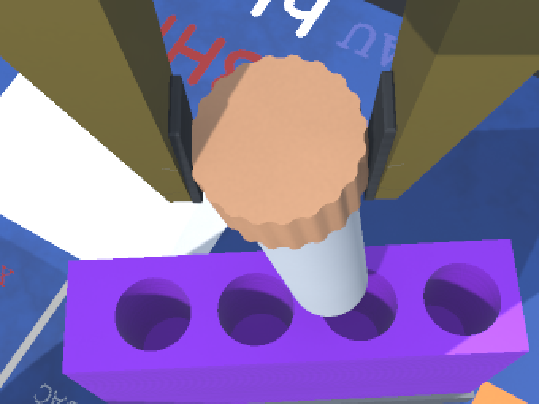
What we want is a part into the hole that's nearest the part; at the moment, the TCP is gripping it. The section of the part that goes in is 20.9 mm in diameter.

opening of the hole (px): (358, 303)
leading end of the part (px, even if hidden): (329, 279)
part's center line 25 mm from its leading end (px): (320, 256)
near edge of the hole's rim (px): (350, 339)
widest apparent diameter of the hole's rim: 77 px
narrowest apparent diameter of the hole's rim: 72 px
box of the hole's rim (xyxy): [320, 267, 397, 340]
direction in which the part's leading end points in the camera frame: [0.17, 0.20, 0.97]
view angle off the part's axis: 14 degrees
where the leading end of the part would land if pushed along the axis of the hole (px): (327, 290)

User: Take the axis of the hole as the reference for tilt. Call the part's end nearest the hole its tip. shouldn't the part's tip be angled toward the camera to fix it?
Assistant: yes

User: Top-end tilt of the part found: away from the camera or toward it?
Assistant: The top end is tilted 9° toward the camera.

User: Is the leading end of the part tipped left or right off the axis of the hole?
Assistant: right

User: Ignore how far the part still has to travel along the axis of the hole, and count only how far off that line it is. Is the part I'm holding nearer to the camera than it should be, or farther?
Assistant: It's farther than it should be.

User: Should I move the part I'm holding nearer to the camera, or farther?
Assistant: I should move it nearer.
